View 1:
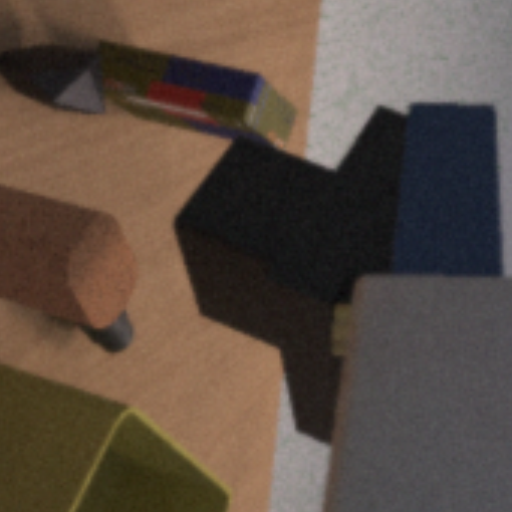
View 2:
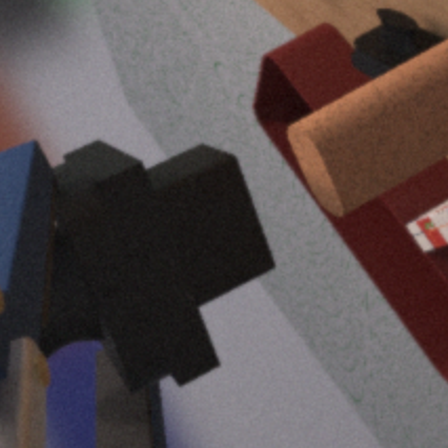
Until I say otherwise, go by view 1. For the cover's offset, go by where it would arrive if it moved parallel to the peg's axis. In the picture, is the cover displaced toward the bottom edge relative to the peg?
No
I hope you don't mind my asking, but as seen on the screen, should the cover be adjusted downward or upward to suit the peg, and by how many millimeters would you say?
Downward, 12.2 mm
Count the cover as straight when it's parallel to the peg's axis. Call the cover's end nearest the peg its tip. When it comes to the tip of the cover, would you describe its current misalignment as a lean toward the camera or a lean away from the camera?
Toward
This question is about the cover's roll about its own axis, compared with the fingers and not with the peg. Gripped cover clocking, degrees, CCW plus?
+16°
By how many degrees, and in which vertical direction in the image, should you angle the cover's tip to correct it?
6° down
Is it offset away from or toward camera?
Away
